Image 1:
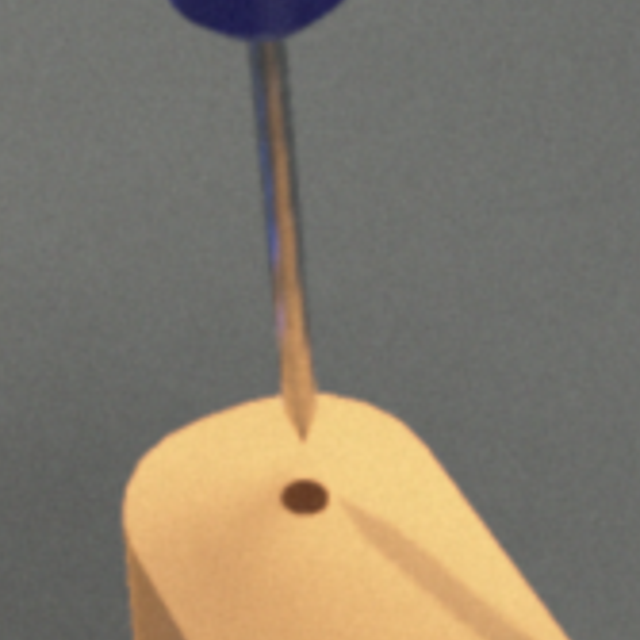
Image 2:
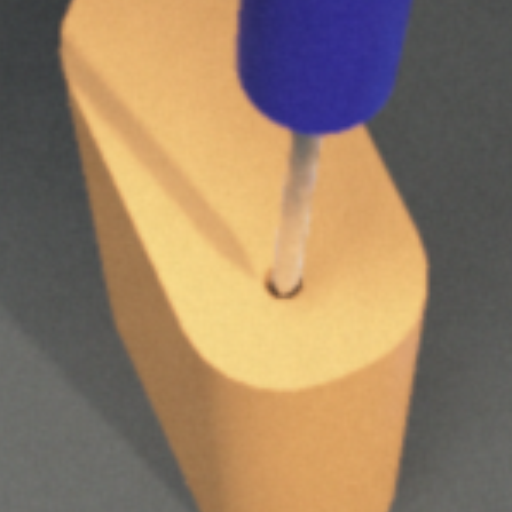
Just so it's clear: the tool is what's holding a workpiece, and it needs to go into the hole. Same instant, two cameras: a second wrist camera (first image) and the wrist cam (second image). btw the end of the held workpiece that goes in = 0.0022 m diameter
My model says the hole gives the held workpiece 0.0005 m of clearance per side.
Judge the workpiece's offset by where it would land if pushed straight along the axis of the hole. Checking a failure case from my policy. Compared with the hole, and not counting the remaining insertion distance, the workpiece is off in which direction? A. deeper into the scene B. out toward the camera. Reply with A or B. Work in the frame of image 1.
A
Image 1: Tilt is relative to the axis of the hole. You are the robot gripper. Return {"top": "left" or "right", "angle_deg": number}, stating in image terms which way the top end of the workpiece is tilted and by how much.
{"top": "left", "angle_deg": 3.2}
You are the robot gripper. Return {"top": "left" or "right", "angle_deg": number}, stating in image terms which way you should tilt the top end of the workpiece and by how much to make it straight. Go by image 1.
{"top": "right", "angle_deg": 3.2}
